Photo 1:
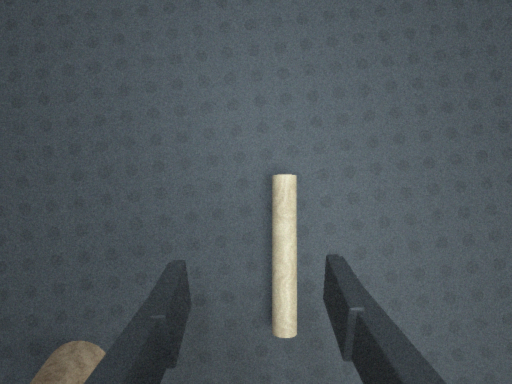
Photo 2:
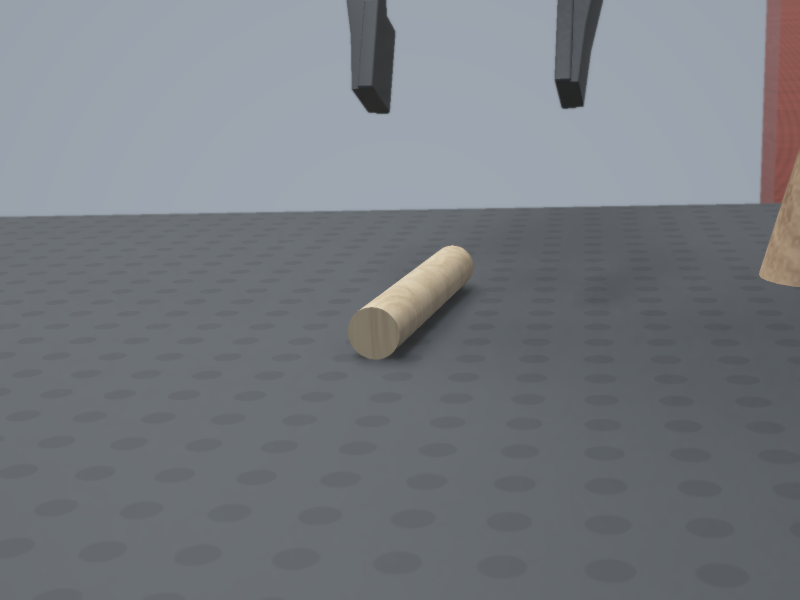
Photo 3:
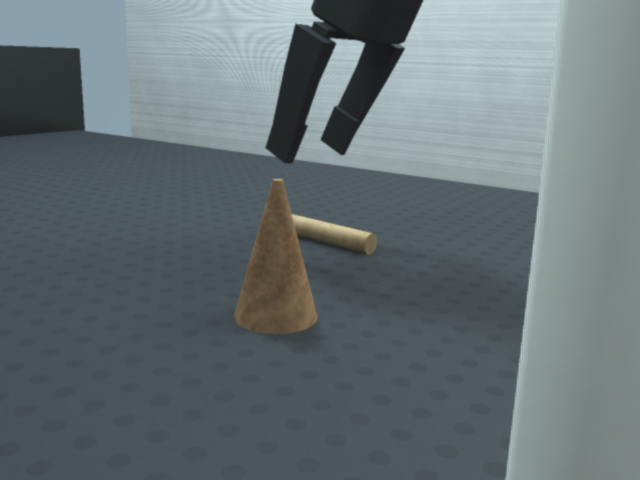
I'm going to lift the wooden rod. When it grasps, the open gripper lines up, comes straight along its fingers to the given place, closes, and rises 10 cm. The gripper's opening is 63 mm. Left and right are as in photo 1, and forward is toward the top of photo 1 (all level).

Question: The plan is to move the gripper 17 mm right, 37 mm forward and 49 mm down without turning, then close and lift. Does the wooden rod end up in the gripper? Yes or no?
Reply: No

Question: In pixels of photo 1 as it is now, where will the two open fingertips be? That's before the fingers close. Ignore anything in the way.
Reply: (233, 204) and (331, 201)

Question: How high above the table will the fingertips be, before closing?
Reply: 31 mm

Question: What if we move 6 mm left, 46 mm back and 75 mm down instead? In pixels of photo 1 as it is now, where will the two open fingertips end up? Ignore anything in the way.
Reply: (203, 320) and (290, 316)

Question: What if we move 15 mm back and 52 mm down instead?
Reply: (206, 285) and (304, 281)

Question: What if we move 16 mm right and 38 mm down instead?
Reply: (230, 266) and (336, 262)

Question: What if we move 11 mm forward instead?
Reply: (189, 258) and (323, 253)
